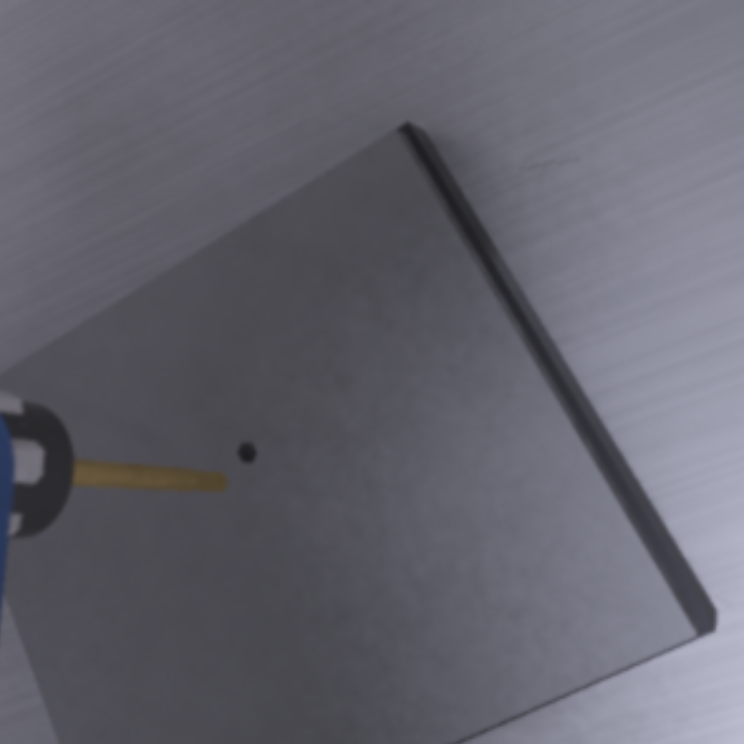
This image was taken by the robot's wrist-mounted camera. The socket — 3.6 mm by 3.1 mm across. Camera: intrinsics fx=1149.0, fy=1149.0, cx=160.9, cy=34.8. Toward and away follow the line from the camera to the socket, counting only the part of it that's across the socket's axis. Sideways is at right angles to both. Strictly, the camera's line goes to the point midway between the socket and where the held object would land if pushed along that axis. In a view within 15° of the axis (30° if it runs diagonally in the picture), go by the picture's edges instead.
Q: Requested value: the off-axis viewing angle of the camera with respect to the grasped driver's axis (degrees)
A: 27°
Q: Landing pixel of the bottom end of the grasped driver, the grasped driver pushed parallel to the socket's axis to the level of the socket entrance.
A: (255, 470)
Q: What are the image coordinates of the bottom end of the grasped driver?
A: (220, 482)
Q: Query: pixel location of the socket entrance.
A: (247, 452)
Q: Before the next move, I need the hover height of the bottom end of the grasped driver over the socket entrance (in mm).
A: 14.1 mm
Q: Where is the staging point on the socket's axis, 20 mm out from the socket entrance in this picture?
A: (194, 468)
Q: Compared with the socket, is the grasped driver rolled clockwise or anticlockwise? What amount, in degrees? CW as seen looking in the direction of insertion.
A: Hard to tell from this view: somewhere between 14° clockwise and 19° anticlockwise. A closer look or another angle would help.
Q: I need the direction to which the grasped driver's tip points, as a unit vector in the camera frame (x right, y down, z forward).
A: [0.50, 0.34, 0.80]
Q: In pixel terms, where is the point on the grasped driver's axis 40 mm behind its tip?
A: (66, 471)
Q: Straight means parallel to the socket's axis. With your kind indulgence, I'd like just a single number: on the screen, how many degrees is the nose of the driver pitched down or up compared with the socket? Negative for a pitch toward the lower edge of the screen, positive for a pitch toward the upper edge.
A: -9°
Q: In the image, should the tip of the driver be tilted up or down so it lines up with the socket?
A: up
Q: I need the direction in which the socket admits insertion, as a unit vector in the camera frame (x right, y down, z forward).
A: [0.44, 0.21, 0.87]
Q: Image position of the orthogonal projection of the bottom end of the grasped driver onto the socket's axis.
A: (211, 463)
